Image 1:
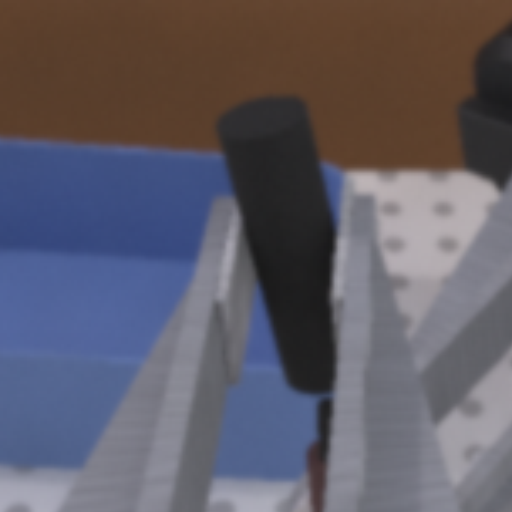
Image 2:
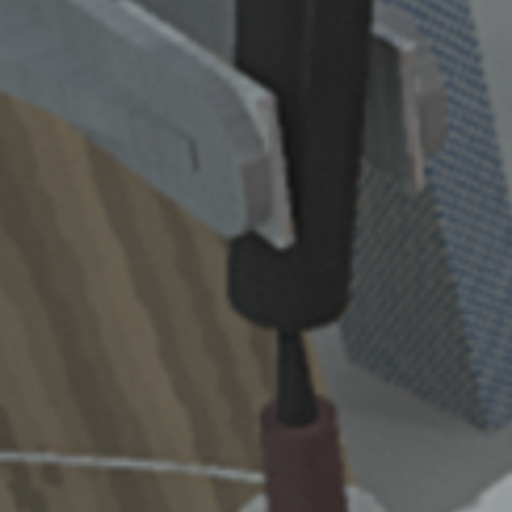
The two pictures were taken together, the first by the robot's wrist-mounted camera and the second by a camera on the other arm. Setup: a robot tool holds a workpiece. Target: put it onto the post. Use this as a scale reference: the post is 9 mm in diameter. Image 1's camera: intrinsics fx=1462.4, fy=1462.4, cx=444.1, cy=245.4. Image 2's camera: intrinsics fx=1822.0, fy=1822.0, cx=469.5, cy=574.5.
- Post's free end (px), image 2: (289, 335)
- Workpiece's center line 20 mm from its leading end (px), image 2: (298, 113)
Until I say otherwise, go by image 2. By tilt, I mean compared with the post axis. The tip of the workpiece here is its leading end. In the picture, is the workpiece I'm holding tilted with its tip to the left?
Yes
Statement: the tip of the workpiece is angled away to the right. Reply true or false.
false
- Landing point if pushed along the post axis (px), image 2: (292, 342)
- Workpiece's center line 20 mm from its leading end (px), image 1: (296, 252)
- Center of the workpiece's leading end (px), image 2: (288, 299)
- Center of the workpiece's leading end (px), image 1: (326, 370)
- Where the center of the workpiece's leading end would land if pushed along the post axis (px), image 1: (329, 397)
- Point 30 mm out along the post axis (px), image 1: (303, 233)
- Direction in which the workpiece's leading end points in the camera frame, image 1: [0.16, 0.84, 0.51]
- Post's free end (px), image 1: (326, 403)
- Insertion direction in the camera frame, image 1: [0.05, 0.81, 0.58]
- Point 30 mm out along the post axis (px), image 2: (260, 55)
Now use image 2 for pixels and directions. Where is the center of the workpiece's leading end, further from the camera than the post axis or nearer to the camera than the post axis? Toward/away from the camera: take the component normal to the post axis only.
Nearer
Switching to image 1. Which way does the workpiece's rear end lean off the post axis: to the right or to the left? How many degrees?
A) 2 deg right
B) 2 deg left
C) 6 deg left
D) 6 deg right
C
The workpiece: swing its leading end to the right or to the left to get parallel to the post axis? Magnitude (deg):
6 deg left
